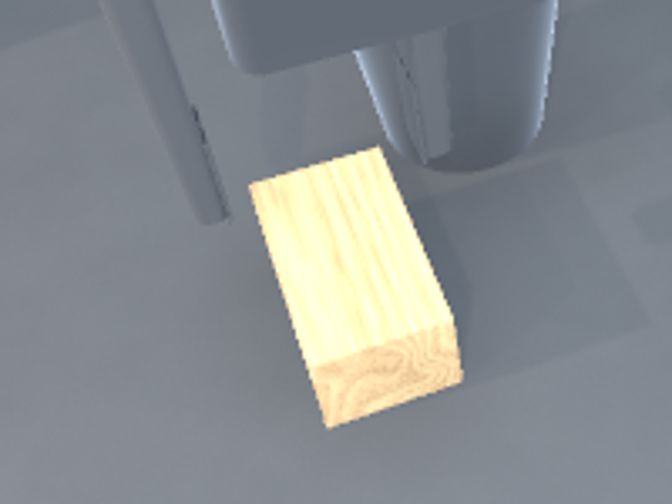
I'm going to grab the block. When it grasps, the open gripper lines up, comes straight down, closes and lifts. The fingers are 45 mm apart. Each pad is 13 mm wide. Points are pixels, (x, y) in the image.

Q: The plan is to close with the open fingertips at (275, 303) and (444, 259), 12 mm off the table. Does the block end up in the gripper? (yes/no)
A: yes
